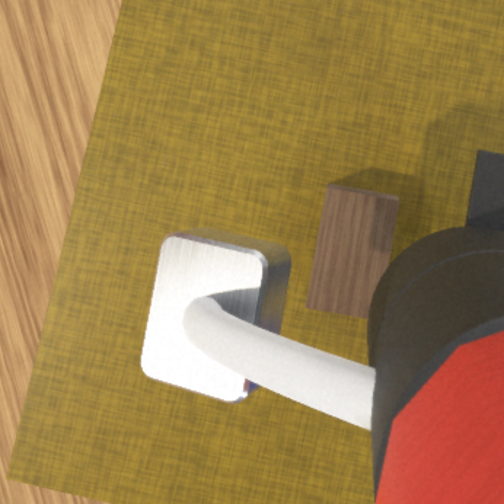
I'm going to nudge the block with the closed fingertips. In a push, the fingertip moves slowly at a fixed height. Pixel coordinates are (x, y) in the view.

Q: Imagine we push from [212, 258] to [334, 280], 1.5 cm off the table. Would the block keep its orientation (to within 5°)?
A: No
